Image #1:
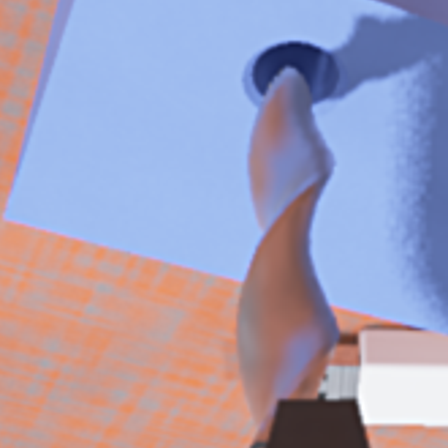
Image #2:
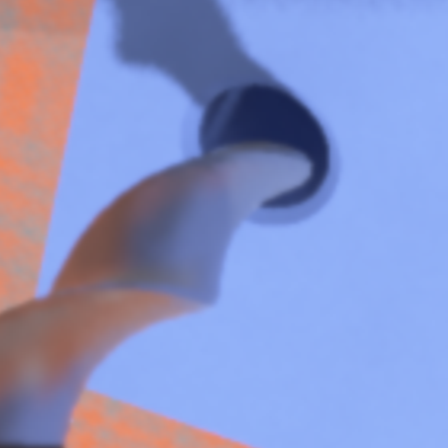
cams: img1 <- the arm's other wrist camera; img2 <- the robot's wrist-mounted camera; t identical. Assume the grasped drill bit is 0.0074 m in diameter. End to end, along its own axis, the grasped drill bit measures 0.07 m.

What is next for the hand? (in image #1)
Tilt the grasped drill bit's tail end 5 degrees further from the camera, pivoting on its leading end. Then push it straight in.
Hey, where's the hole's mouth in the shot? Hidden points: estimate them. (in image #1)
(295, 81)
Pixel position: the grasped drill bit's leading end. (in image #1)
(293, 101)
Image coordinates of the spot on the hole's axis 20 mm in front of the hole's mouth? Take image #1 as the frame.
(291, 253)
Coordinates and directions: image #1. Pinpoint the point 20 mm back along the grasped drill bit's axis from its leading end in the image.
(289, 262)
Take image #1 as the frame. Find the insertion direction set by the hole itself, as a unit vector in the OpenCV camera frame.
[0.00, -0.73, 0.69]
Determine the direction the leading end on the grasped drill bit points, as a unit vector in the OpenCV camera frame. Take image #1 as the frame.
[0.00, -0.66, 0.75]
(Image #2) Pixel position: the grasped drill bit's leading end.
(252, 169)
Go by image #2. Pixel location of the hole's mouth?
(260, 152)
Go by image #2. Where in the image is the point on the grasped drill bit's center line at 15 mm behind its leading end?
(142, 274)
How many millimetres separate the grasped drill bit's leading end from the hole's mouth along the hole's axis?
2.4 mm
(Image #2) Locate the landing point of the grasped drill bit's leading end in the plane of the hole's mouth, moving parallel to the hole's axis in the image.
(264, 154)
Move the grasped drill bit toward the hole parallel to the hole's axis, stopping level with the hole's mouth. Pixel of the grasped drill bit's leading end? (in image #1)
(293, 83)
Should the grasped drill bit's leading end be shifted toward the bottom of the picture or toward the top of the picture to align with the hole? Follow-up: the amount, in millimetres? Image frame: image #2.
Up, 0.1 mm
